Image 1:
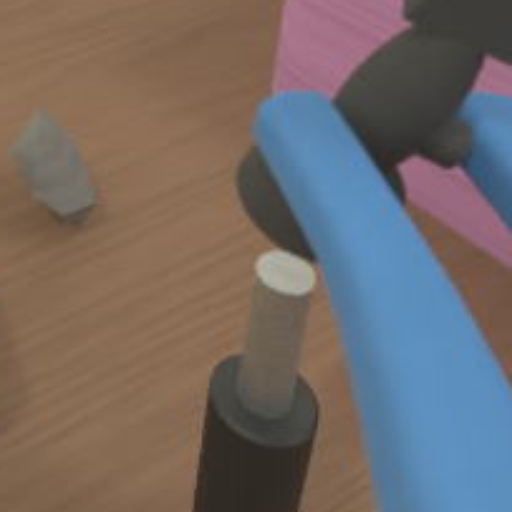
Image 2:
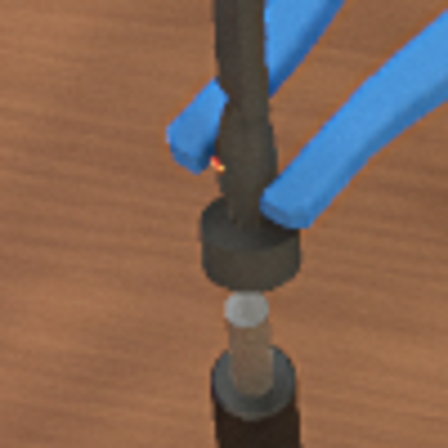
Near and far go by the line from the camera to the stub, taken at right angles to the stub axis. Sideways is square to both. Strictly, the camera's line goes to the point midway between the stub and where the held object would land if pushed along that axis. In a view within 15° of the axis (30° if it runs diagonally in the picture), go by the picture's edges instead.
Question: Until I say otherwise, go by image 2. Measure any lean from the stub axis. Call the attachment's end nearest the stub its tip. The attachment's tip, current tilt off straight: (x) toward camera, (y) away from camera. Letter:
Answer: x
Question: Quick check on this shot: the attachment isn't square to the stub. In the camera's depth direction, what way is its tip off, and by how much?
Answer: Toward the camera, 21.4°
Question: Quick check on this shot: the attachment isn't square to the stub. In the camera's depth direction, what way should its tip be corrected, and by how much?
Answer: Away from the camera, 21.4°
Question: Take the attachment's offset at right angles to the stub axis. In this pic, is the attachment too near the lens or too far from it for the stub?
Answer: Too far
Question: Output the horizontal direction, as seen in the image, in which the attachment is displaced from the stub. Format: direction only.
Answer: right
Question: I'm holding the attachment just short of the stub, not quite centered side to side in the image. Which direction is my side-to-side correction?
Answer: Leftward.
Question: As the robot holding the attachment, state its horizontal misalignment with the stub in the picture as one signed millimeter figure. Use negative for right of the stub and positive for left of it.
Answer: -1.4 mm
